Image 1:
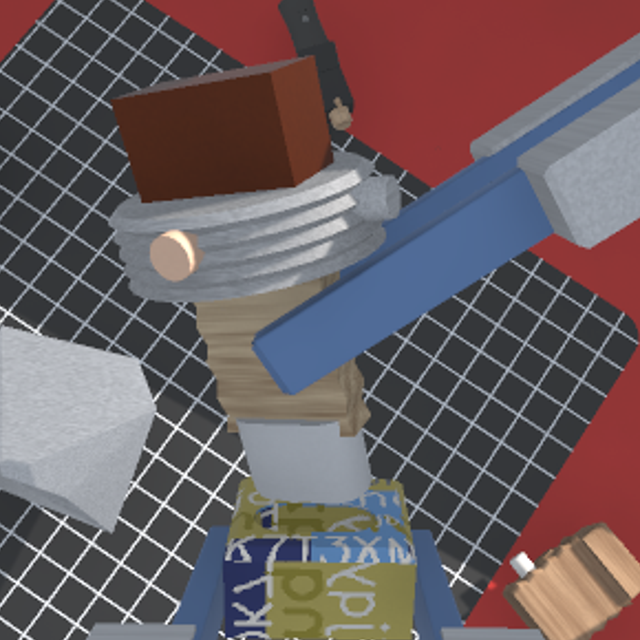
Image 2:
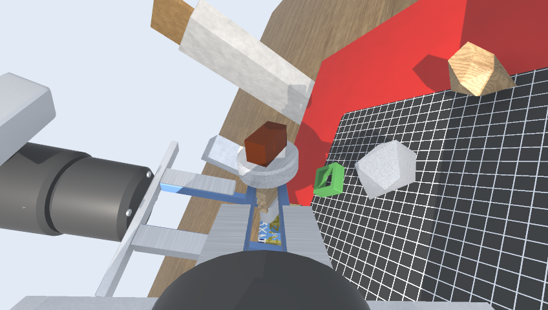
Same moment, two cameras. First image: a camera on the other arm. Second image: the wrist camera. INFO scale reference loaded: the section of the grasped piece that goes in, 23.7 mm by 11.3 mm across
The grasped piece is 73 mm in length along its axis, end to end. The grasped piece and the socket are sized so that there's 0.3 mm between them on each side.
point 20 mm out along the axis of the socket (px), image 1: [316, 423]
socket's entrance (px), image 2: [277, 219]

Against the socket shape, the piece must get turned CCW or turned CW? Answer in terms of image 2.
CCW

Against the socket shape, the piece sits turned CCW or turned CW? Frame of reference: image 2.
CW
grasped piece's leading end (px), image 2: [271, 212]
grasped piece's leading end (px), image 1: [313, 486]

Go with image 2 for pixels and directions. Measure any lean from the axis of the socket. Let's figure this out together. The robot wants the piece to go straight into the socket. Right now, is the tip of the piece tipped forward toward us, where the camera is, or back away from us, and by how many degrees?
Forward toward us, 13 degrees.

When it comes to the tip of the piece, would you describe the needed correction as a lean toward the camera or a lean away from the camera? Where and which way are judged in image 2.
Away
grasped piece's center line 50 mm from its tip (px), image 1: [248, 226]
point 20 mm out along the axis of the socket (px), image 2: [278, 206]

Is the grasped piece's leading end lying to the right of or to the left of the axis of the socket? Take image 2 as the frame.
left

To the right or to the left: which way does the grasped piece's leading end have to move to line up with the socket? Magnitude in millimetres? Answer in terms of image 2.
right, 5 mm
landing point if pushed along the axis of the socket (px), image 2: [271, 218]

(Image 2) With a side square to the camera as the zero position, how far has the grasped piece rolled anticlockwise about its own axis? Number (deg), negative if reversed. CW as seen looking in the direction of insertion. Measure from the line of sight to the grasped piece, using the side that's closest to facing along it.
-33

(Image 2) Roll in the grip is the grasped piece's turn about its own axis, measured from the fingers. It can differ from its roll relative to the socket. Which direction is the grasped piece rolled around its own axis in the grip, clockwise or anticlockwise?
clockwise
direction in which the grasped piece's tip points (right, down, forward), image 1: [0.19, 0.86, 0.48]

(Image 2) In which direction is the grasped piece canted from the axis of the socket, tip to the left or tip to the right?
right

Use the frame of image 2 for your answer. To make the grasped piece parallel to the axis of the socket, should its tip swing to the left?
yes
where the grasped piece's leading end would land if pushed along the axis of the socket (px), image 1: [313, 529]
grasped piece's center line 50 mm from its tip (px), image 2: [268, 161]
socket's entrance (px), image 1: [315, 517]

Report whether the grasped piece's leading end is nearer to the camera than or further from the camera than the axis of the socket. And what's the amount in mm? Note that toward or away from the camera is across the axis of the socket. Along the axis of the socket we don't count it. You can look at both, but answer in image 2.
0 mm
